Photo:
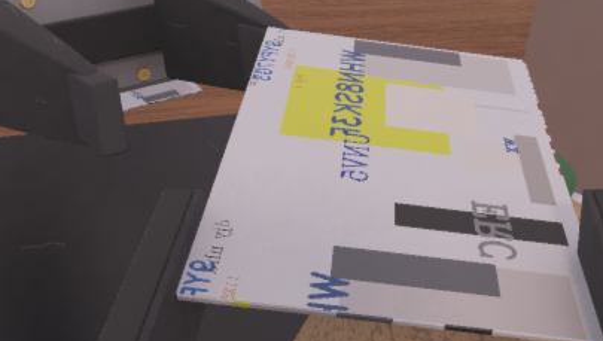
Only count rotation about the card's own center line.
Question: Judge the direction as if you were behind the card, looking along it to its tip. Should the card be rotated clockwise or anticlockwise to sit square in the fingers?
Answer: anticlockwise

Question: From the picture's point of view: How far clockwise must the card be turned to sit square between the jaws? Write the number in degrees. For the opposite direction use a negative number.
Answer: -8

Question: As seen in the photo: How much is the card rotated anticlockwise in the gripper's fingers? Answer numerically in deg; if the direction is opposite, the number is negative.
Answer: -8
